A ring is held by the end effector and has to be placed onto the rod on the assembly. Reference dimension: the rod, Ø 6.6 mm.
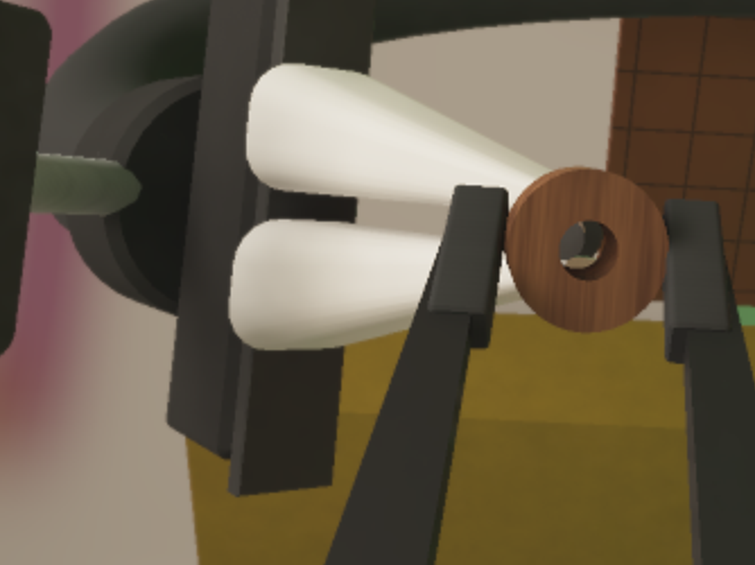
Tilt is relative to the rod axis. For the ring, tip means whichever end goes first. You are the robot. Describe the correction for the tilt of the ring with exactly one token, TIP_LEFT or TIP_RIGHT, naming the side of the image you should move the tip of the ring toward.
TIP_RIGHT
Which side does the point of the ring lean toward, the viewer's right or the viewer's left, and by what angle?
The viewer's left, 6°
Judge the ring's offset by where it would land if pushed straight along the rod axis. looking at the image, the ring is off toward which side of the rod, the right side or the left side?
the right side
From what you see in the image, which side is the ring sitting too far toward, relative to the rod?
The right
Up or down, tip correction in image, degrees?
Down 3°
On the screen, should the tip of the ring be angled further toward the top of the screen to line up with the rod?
No
